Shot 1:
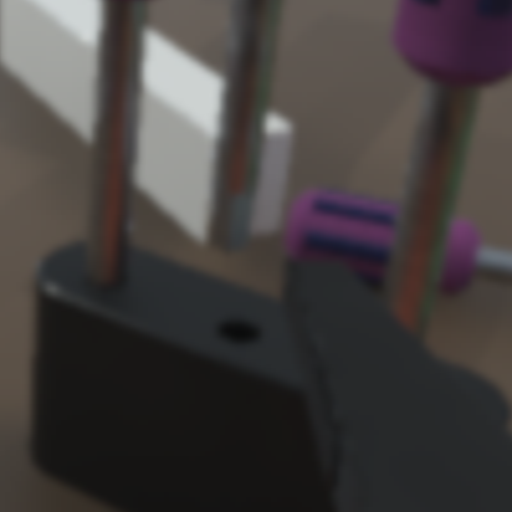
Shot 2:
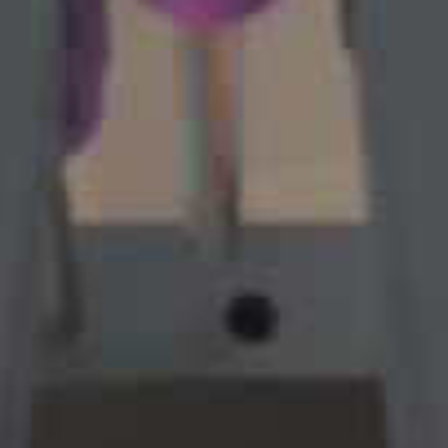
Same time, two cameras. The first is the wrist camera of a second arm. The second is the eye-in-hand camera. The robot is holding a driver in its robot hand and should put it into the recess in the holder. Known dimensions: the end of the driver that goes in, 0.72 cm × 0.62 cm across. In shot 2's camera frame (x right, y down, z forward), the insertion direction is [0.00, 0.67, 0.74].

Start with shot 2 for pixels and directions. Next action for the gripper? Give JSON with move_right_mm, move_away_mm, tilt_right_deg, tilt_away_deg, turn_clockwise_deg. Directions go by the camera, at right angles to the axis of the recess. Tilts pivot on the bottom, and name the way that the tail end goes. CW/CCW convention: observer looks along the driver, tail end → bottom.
{"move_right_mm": 5.4, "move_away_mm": -2.8, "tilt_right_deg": 0, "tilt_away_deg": -1, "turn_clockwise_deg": 0}
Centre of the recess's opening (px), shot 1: (239, 331)
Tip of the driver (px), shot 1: (227, 243)
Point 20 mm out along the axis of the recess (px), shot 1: (254, 216)
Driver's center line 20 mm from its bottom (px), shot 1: (242, 121)
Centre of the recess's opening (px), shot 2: (251, 317)
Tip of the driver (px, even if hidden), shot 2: (210, 250)
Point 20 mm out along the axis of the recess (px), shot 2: (255, 243)
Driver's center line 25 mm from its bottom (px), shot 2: (210, 143)
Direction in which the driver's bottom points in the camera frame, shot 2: [0.00, 0.68, 0.73]
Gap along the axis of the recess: 12.5 mm
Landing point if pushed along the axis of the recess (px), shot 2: (210, 295)
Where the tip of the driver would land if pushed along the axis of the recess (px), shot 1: (219, 312)
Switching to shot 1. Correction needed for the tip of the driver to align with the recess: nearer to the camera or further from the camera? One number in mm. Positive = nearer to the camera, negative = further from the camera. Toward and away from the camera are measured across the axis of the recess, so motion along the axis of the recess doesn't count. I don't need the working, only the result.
5.0
